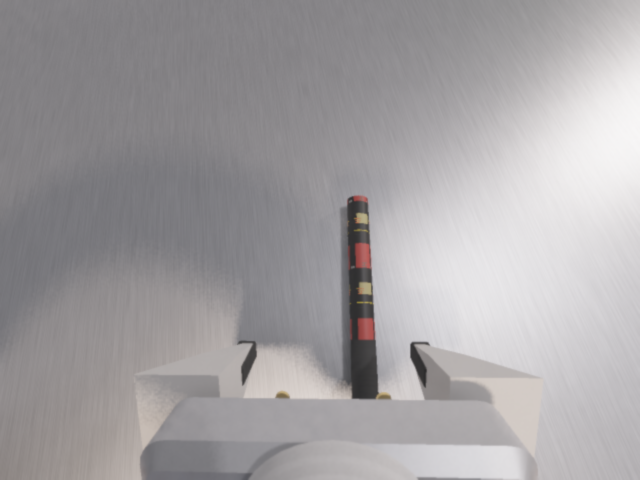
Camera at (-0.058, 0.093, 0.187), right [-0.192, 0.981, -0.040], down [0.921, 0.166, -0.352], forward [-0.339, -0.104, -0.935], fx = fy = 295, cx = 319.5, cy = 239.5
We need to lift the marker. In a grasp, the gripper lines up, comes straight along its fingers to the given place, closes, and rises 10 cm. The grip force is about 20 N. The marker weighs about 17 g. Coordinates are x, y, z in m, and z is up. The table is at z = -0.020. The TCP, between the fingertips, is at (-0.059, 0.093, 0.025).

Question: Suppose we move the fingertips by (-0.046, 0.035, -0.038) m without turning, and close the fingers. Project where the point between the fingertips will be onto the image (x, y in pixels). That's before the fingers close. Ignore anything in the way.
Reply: (395, 289)

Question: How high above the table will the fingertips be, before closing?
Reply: 0.007 m

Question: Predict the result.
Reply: It's held firmly, and lifts cleanly.

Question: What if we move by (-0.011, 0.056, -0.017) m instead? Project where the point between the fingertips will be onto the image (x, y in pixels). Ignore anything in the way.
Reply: (434, 349)

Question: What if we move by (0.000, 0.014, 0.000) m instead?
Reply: (359, 355)

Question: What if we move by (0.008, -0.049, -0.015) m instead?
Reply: (245, 345)

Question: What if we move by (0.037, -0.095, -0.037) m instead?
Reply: (172, 380)

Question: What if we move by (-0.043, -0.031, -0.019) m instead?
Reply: (296, 268)

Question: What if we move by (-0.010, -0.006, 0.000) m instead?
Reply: (323, 327)

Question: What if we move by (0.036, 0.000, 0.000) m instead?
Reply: (318, 429)

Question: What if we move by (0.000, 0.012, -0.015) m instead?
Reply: (353, 353)
